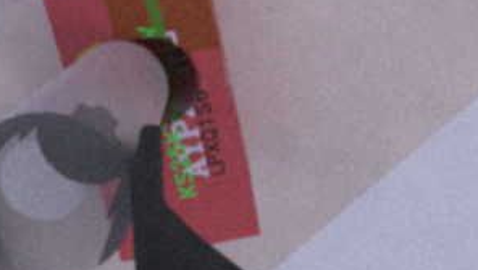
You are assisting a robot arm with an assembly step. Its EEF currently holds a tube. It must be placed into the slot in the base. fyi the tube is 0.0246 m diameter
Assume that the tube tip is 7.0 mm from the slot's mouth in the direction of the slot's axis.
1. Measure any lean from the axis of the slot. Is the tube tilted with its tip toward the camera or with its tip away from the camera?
It's tilted 5° with its tip away from the camera.
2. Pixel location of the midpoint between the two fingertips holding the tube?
(63, 162)
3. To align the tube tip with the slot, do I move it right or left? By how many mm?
7.3 mm right
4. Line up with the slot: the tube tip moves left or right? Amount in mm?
7.3 mm right
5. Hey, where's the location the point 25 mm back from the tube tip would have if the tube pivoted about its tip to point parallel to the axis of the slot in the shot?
(108, 119)
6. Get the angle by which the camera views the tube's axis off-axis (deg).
12
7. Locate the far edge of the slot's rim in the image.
(137, 125)
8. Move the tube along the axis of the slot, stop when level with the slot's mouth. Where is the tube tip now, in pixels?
(123, 80)
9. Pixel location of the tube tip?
(120, 87)
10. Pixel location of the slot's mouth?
(151, 83)
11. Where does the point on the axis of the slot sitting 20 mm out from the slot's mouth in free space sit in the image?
(145, 106)
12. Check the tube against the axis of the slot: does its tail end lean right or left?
Left
